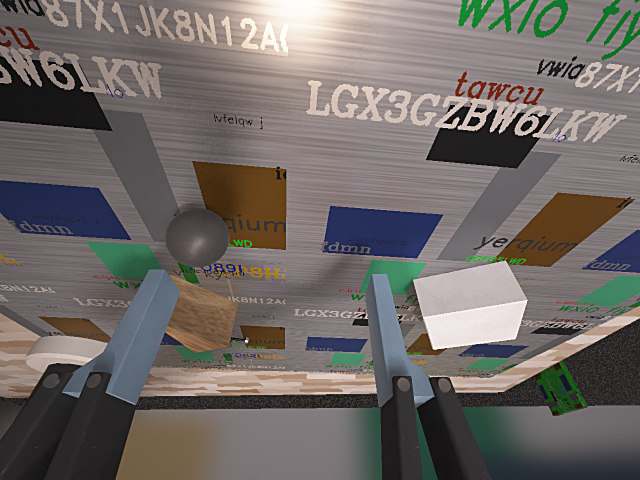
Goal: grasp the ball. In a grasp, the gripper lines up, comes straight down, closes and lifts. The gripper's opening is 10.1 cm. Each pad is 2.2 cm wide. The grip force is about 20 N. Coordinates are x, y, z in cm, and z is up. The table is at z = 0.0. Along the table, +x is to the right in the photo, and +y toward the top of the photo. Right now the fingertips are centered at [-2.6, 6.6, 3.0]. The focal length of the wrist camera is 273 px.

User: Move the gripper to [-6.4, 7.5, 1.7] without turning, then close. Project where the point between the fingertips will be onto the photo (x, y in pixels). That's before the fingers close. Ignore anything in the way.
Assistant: [199, 253]

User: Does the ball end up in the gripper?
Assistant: Yes.
